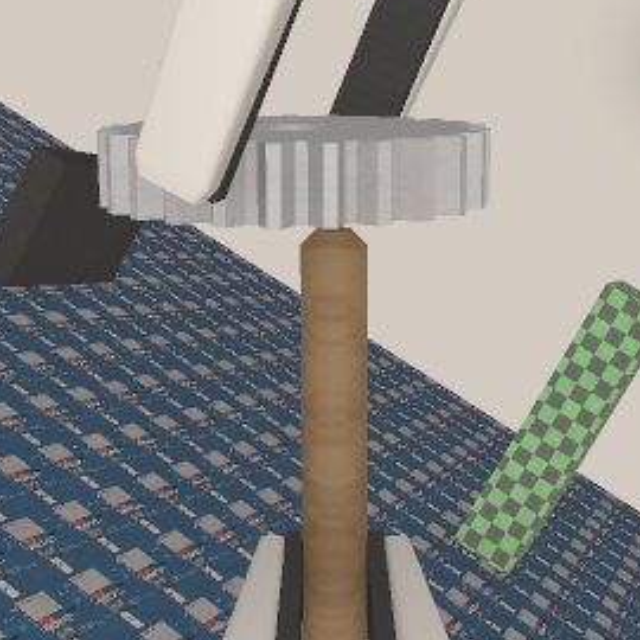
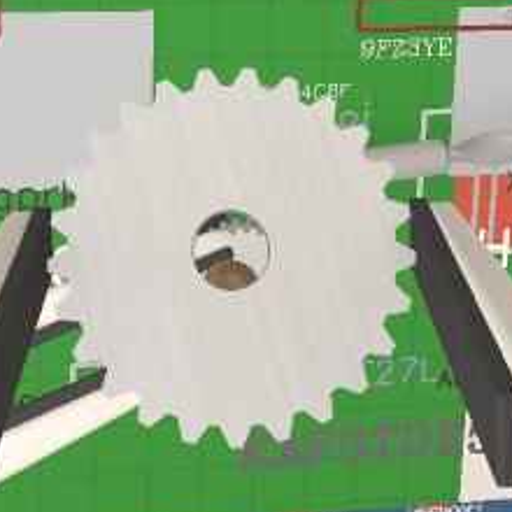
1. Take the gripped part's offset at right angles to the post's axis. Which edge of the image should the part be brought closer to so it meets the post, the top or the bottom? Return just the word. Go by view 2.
bottom
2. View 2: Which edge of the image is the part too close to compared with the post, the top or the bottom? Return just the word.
top
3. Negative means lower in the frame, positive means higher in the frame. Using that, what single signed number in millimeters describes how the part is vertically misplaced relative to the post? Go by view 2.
+4.4 mm
